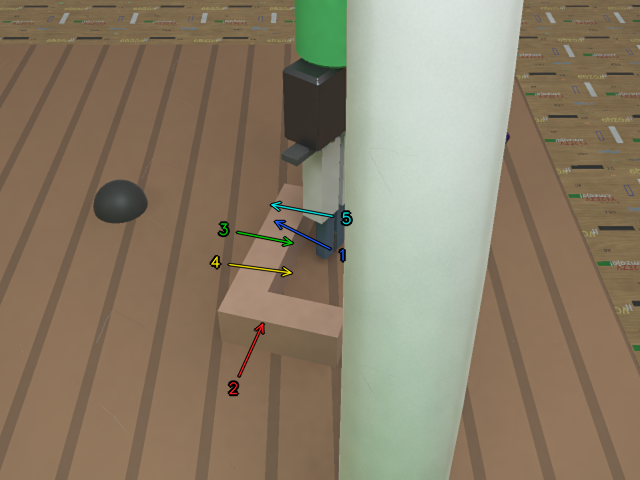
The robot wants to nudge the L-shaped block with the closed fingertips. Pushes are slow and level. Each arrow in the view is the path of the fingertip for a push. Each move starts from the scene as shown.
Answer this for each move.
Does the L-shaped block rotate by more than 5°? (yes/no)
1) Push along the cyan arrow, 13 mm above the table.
yes
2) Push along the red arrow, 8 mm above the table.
no
